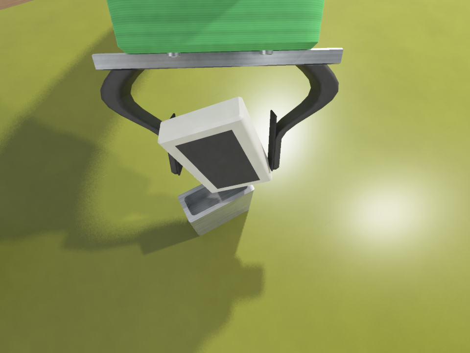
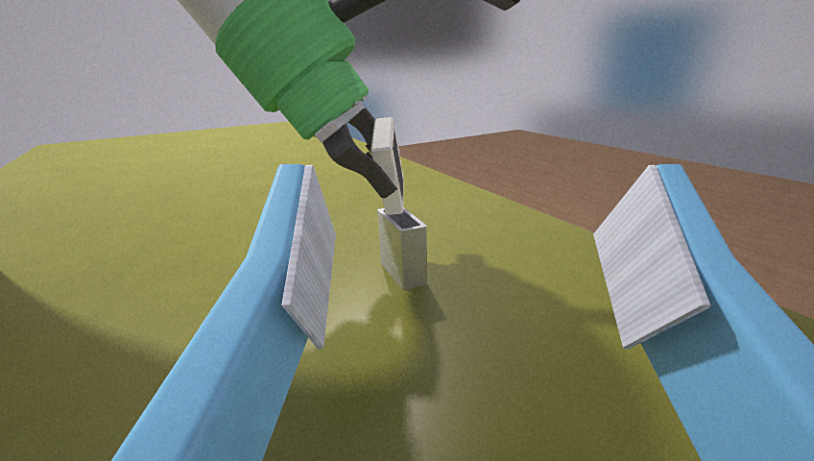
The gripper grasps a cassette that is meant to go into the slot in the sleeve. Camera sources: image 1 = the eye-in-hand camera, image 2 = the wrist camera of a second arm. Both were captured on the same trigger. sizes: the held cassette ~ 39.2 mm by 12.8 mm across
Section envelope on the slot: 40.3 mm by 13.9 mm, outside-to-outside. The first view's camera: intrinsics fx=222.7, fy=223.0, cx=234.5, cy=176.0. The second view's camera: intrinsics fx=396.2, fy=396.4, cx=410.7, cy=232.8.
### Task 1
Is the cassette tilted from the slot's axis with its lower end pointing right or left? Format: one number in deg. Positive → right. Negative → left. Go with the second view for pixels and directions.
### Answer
7
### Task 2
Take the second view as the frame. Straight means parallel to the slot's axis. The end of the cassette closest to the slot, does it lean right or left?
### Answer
It leans right.
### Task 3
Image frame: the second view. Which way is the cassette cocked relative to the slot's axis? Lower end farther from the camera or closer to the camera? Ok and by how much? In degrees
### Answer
Farther, 20°
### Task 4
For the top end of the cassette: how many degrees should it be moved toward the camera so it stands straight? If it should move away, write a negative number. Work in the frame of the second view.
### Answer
-20°
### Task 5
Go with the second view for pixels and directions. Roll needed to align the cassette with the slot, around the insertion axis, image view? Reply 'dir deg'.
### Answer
ccw 26
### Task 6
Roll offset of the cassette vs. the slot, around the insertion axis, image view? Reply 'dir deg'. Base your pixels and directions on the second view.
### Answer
cw 26
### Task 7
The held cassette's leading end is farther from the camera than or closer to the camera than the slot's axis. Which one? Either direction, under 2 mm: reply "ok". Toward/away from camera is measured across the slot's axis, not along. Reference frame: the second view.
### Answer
Farther
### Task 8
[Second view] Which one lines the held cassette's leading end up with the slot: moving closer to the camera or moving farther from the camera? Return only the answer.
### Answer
Closer
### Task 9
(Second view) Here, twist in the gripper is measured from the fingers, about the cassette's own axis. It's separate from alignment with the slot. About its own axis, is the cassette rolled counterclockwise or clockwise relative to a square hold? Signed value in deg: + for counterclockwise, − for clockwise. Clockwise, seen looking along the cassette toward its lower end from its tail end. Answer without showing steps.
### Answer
-1
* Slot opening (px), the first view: (216, 192)
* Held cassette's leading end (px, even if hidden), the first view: (240, 178)
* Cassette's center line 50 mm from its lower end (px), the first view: (202, 126)
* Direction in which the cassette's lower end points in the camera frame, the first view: [0.34, 0.46, 0.82]
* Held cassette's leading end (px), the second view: (395, 197)
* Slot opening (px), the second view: (400, 217)
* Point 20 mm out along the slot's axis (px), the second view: (399, 190)
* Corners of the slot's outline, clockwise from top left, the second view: (381, 210), (399, 207), (421, 225), (402, 229)
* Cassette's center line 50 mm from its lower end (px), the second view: (383, 138)
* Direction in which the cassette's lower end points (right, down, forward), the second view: [0.12, 0.71, 0.70]
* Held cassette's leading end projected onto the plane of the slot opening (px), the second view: (395, 209)
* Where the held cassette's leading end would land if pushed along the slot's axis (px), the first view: (239, 184)
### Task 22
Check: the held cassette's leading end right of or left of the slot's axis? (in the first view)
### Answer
Right
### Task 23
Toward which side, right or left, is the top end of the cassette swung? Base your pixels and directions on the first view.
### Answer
left
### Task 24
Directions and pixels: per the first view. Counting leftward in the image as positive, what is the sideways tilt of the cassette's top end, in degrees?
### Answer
21°
